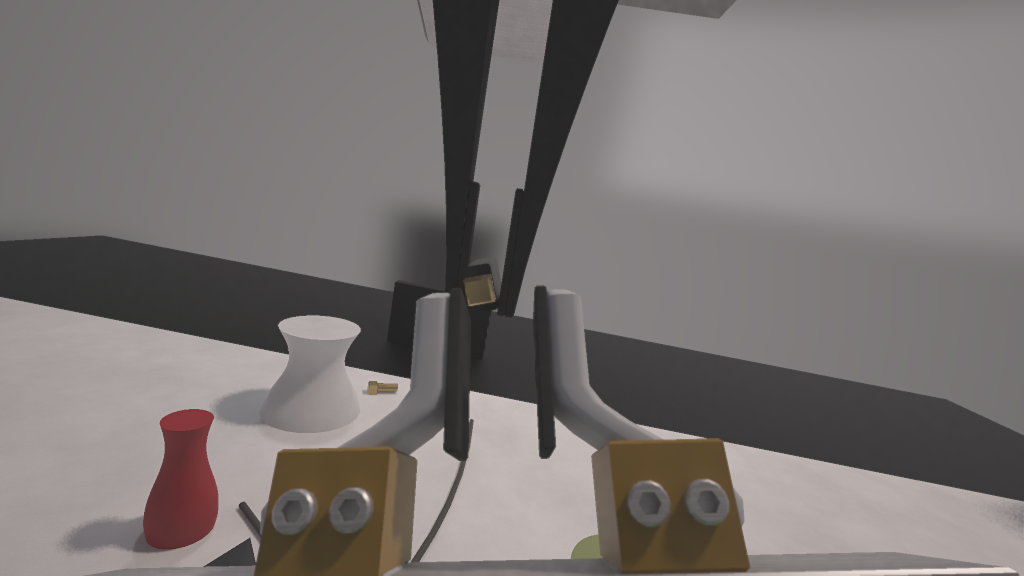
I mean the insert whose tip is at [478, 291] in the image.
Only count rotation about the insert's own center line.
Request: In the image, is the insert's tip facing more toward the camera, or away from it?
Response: toward

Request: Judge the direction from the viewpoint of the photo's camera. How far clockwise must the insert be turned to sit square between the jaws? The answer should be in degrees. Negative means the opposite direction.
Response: 19
